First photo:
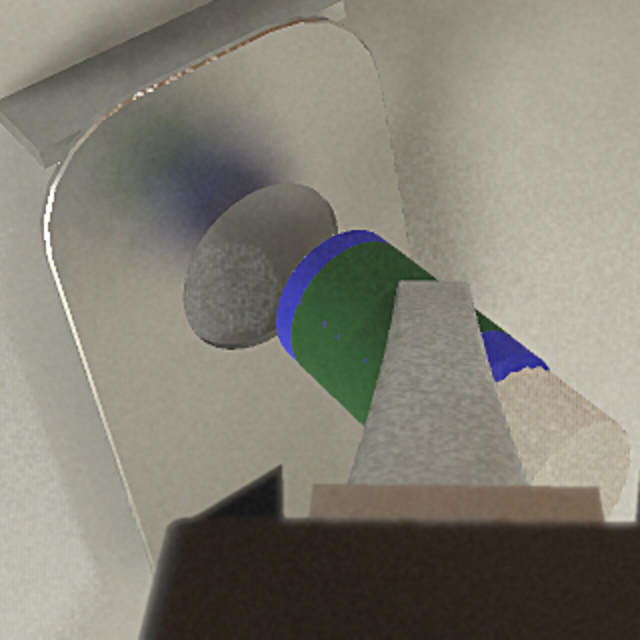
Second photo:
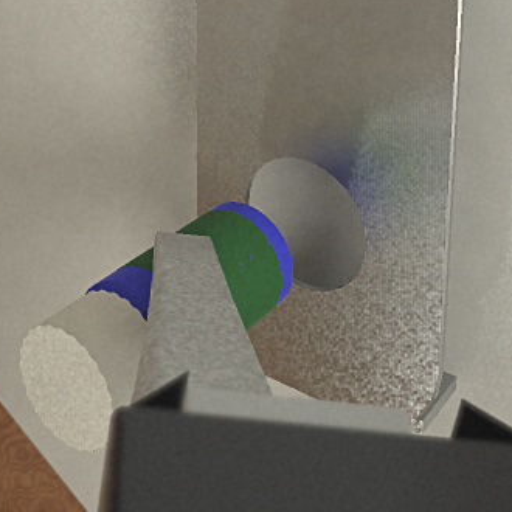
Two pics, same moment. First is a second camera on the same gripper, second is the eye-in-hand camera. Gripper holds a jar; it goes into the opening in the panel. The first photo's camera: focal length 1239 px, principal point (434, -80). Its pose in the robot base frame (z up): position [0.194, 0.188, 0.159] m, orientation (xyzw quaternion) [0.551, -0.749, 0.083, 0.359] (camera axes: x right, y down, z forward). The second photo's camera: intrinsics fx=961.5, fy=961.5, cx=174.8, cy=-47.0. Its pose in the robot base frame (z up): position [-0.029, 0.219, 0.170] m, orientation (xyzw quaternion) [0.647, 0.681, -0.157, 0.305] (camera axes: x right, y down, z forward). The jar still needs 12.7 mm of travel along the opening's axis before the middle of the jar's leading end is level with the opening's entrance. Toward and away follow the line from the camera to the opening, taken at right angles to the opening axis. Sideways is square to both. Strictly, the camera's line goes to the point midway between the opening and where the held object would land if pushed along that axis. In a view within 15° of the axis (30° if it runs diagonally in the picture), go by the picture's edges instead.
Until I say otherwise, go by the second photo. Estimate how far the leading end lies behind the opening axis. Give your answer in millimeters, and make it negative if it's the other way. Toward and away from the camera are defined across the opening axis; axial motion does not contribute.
3
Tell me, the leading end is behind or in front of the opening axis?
behind
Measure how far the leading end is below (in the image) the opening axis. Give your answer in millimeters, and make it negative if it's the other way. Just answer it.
-2
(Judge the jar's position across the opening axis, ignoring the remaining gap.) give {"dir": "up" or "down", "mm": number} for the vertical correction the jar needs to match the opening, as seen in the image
{"dir": "down", "mm": 2}
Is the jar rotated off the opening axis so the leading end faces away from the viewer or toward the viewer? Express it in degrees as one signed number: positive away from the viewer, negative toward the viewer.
0
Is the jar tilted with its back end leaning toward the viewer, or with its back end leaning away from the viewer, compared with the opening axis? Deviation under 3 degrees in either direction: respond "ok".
ok
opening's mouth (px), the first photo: (264, 266)
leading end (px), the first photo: (329, 289)
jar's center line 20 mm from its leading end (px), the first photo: (413, 361)
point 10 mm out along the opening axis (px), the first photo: (300, 299)
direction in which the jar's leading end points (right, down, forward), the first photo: [-0.63, -0.27, 0.72]
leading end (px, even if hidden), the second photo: (251, 250)
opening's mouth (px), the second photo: (302, 224)
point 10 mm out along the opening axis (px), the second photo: (275, 245)
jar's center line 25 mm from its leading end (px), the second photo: (170, 310)
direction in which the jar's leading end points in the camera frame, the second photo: [0.62, -0.18, 0.76]
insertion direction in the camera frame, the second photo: [0.62, -0.18, 0.77]
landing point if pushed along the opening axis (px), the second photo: (286, 224)
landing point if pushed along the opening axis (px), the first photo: (282, 249)
